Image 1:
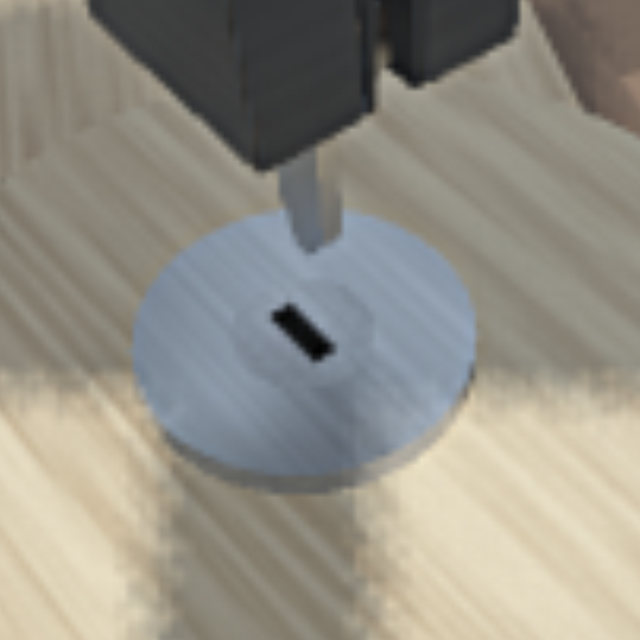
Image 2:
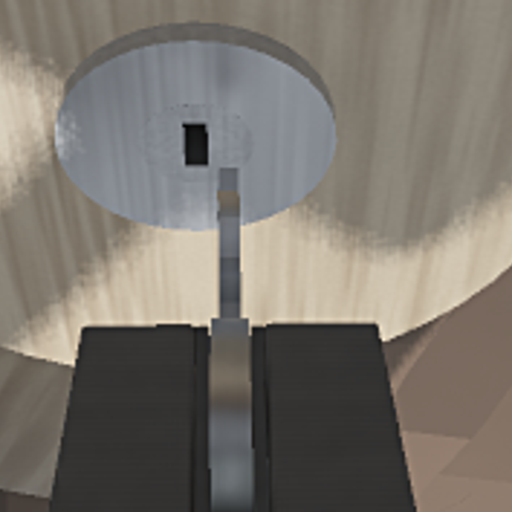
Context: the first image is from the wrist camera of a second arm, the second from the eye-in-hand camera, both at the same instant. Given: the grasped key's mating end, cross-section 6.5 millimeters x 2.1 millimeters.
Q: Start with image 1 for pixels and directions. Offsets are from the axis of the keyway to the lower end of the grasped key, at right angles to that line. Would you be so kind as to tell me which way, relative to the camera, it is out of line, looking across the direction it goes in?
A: Away from the camera

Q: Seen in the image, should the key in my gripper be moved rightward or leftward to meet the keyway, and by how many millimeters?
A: Leftward, 1 mm
